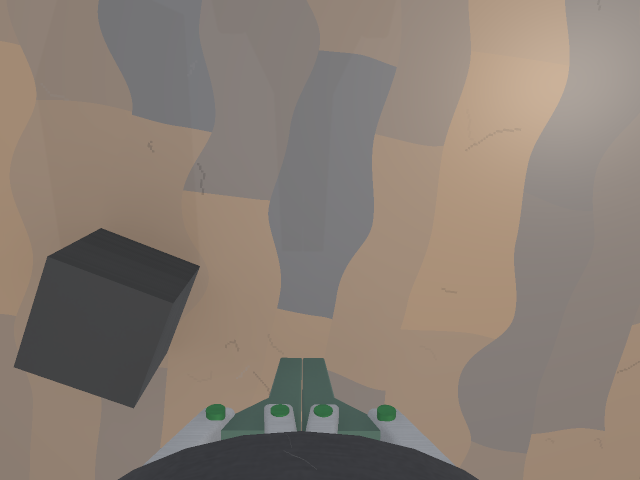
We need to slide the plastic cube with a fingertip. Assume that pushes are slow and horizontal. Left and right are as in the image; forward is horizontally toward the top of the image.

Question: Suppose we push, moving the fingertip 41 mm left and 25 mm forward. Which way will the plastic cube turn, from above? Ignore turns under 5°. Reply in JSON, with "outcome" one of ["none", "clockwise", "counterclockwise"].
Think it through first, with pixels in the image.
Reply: The push goes from (301, 386) to (161, 310).
In the image, it goes mostly left.
The center of mass is at (116, 311). Projected to the push's height, it's at (110, 317).
The push's line passes above the center of mass.
Pushing left, above the center of mass, turns it counterclockwise.
Answer: {"outcome": "counterclockwise"}

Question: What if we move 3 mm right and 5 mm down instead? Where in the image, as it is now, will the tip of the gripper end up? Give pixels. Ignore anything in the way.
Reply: (312, 378)
